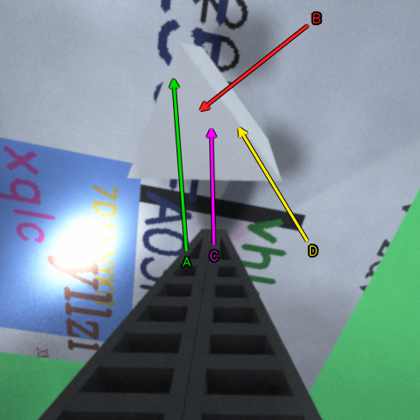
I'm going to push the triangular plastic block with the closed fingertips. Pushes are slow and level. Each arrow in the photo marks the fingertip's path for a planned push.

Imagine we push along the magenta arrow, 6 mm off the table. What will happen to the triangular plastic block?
It slides along with almost no turn.

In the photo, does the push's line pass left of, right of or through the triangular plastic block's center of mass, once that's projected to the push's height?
Through it

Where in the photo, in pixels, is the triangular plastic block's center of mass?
(206, 121)

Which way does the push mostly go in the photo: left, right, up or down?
up

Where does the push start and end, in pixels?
From (213, 243) to (211, 129)
